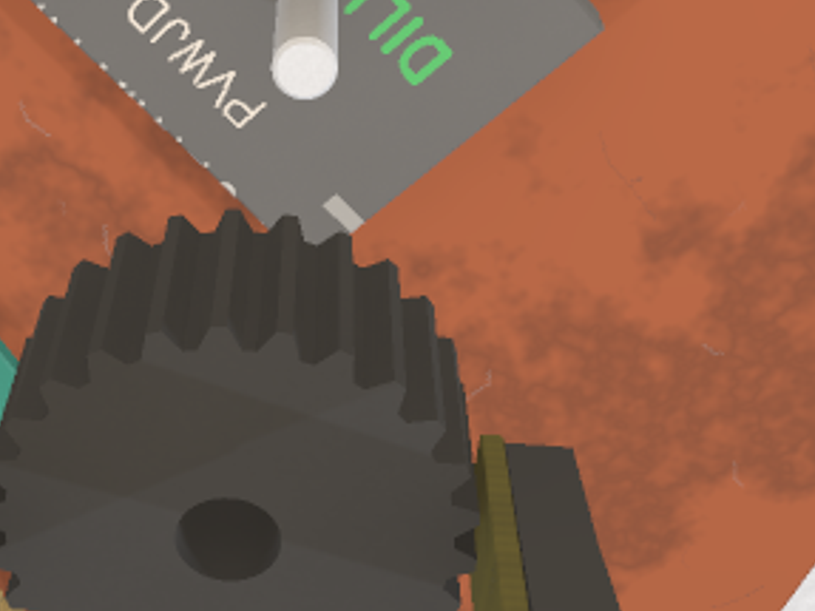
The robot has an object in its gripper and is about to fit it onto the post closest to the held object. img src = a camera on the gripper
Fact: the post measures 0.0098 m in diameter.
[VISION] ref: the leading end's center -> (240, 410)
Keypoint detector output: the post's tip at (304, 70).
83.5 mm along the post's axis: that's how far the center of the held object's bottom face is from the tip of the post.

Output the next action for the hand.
Move the object 5 mm to the right and 4 mm nearer to the camera. Then slide it straight on.
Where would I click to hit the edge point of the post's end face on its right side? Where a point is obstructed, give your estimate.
(332, 72)
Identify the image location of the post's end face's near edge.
(306, 43)
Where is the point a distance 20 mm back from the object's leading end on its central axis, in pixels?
(229, 528)
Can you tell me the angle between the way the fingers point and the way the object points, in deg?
0°
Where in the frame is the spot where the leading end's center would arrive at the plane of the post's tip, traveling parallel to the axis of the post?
(268, 95)
